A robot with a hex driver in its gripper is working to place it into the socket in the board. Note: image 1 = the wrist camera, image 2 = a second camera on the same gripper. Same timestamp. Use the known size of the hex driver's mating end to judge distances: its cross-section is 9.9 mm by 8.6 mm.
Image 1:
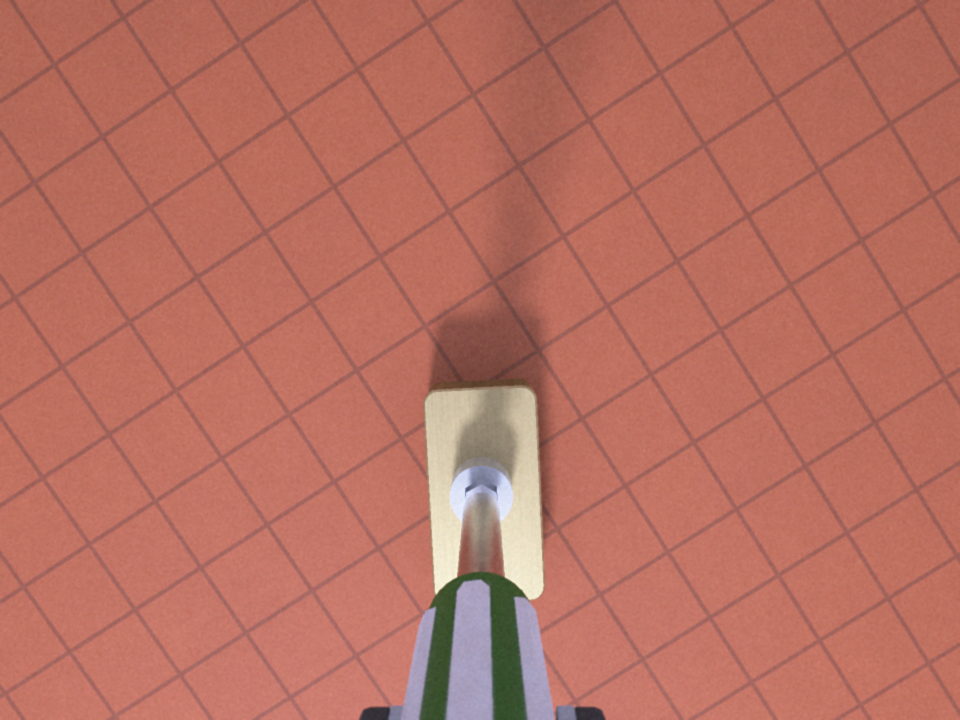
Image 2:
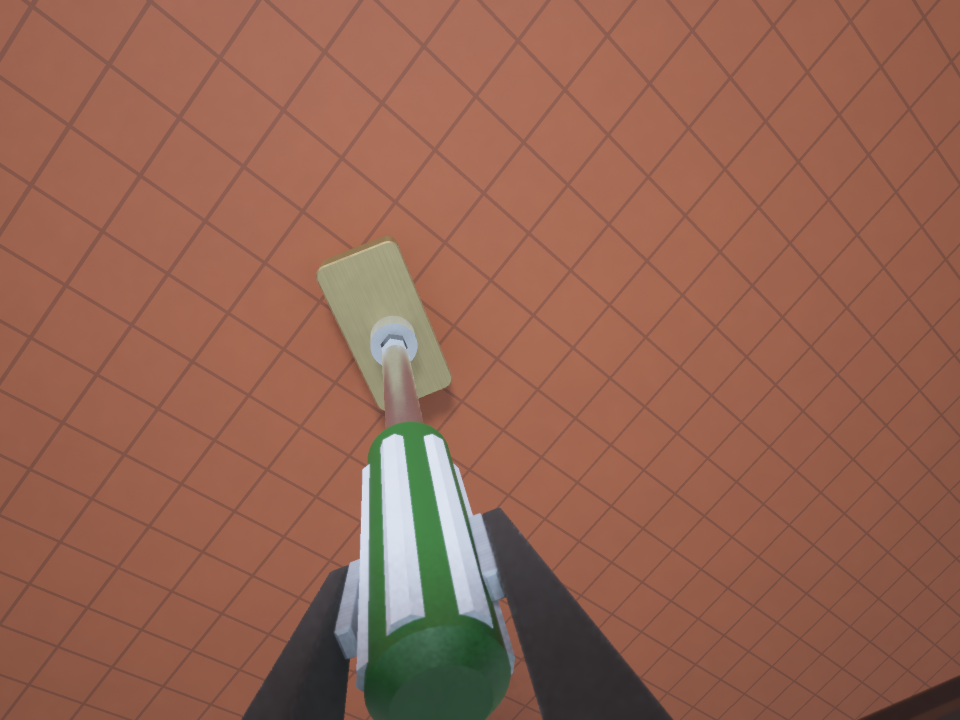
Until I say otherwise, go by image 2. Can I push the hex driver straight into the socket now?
No. Turn the hex driver 3 degrees counterclockwise, as seen from its tail end. Then guide it straight in.
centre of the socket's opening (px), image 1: [481, 496]
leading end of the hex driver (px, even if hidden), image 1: [481, 500]
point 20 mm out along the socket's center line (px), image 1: [481, 515]
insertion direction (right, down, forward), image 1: [0.00, -0.08, 1.00]
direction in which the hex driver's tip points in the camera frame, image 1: [0.00, -0.08, 1.00]
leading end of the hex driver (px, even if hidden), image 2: [394, 349]
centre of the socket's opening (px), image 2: [394, 346]
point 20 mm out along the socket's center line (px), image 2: [396, 362]
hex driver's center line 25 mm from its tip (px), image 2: [397, 371]
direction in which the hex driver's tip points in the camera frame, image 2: [-0.19, -0.31, 0.93]
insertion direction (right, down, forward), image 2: [-0.19, -0.31, 0.93]
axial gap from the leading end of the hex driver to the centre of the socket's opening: 4.8 mm
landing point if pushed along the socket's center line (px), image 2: [394, 346]
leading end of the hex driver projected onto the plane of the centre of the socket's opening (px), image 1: [481, 496]

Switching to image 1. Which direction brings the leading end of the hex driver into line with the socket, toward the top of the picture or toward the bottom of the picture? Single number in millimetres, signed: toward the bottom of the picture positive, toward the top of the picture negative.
0.0
